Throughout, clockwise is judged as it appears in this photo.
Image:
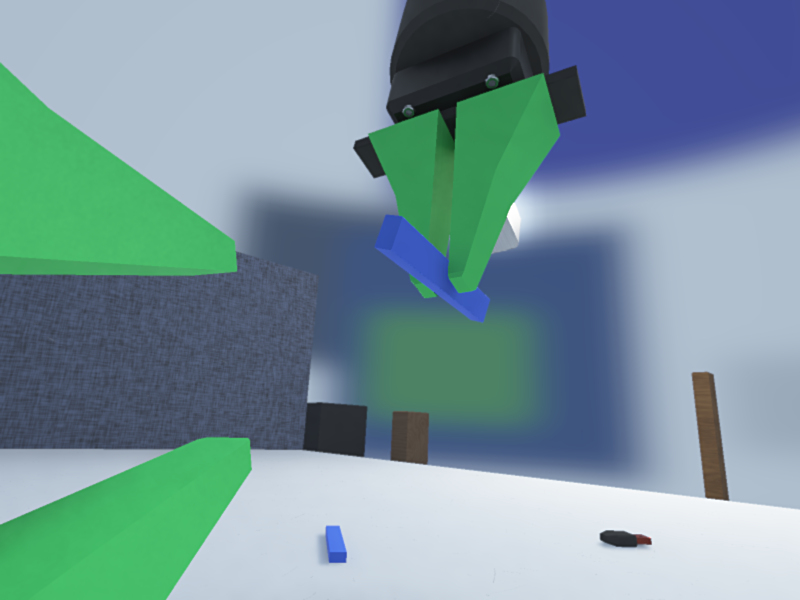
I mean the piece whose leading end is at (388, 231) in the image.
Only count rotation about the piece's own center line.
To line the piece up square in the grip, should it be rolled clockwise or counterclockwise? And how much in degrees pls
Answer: counterclockwise, 19°
